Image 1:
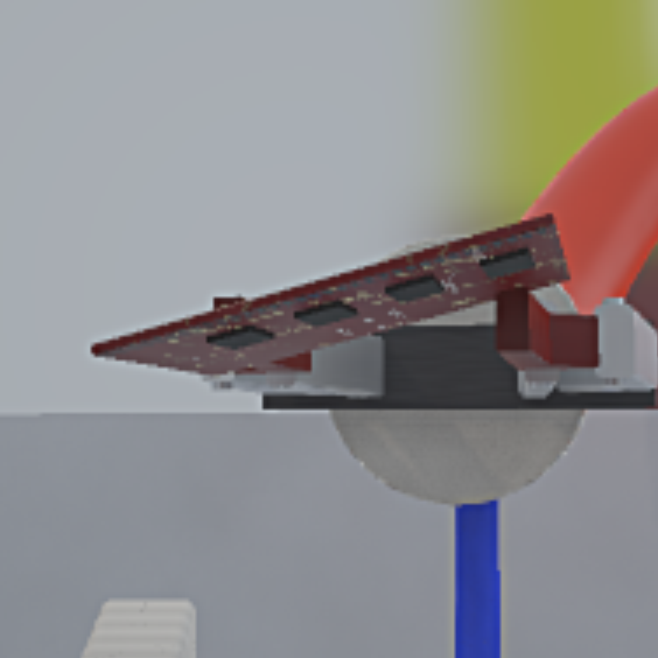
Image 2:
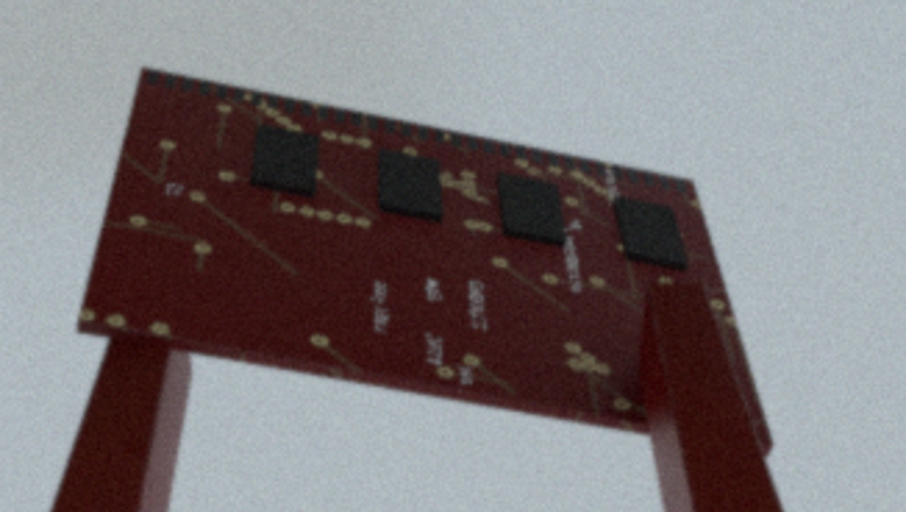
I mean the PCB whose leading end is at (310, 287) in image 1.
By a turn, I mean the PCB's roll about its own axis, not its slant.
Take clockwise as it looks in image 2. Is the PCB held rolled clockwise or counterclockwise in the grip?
clockwise
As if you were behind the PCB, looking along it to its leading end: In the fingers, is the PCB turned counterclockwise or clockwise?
clockwise
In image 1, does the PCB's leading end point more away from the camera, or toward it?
toward
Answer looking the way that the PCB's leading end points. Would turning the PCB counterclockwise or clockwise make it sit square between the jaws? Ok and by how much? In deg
counterclockwise, 14 degrees
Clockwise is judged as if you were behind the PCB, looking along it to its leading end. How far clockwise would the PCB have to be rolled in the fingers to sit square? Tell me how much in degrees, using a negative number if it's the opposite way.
-14
